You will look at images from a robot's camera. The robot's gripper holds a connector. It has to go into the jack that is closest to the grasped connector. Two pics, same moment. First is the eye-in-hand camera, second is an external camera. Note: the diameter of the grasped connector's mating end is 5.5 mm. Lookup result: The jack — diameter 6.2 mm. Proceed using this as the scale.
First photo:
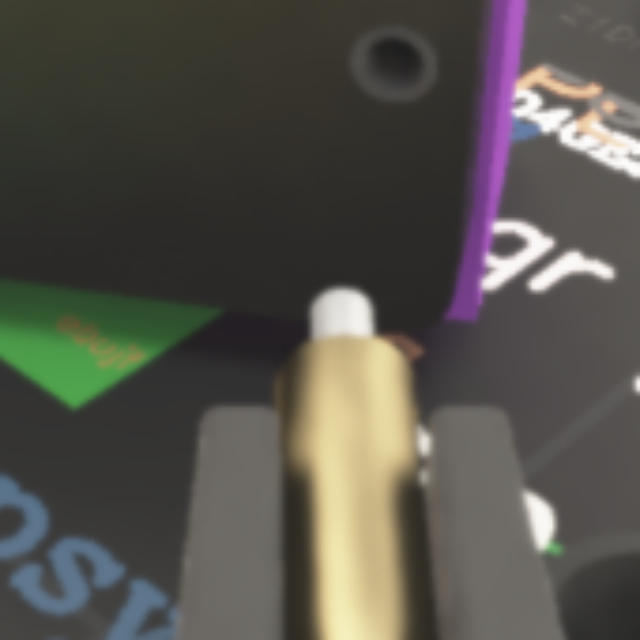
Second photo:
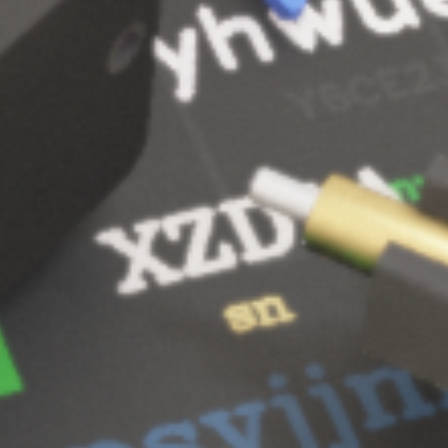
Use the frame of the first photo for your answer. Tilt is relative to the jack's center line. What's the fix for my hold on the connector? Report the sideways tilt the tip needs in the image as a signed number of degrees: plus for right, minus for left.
12°
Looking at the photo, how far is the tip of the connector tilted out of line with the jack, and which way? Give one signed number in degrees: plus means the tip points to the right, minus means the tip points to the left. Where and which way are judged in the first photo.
-12°
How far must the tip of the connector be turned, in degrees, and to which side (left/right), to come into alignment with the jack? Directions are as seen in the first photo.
12 degrees, right
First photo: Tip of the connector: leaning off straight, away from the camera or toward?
Away
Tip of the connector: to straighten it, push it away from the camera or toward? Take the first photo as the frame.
Toward
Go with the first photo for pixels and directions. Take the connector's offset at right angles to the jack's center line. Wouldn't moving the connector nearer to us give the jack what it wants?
Yes
